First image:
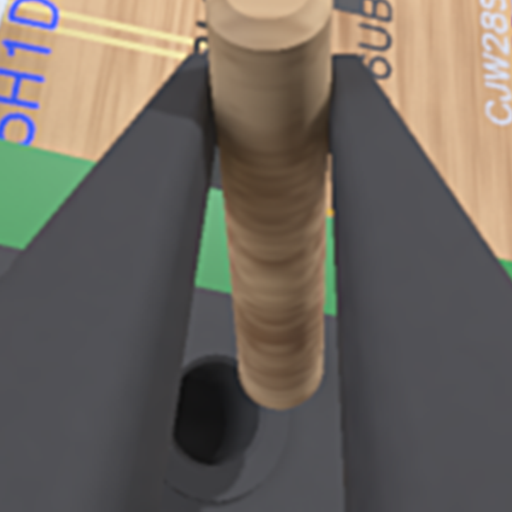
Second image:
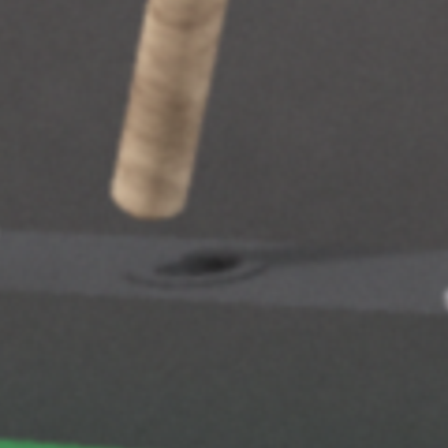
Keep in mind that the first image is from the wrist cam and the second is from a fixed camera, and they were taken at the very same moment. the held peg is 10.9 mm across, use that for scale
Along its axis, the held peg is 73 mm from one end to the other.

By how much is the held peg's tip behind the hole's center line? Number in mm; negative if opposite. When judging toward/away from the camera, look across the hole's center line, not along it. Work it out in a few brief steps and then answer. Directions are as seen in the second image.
The second image: tip at [146, 205], hole at [195, 264]
The first image: tip at [281, 372], hole at [216, 411]
Let g be the gap along the axis, d the offset away from the second image's camera, and s the offset to the right in the second image
s ≈ -6.7 mm
In the second image it looks 9.4 mm out along the axis: 0.97 g + 0.24 d = 9.4
In the first image it looks -1.8 mm across the axis (down is positive): 1.0 d + 0.03 s = -1.8
Solving: g = 10.1 mm, d = -1.6 mm
Final answer: -1.6
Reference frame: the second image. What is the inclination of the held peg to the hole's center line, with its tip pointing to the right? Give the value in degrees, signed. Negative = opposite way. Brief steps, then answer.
Tip at [146, 205]
30 mm back along its center line: [179, 41]
If it were straight, that would be at [131, 10]
The difference has a component of 45.9 px to the right
At about 6.83 px/mm, that's 45.9 / 6.83 = 6.7 mm
Its tail end leans asin(6.7 / 30) = 13° that way, so its tip points to the left
Final answer: -13
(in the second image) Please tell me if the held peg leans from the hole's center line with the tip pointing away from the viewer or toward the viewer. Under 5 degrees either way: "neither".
away
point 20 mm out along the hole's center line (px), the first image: [265, 393]
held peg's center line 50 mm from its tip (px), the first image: [273, 147]
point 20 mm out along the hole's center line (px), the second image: [185, 135]
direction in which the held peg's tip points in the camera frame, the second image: [-0.08, 0.80, 0.60]
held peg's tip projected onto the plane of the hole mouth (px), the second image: [151, 270]
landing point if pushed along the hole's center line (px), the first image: [256, 382]
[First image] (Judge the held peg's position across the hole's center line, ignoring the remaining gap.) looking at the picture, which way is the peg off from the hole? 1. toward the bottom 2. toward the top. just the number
2
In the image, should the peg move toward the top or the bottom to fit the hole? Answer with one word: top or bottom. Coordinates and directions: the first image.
bottom
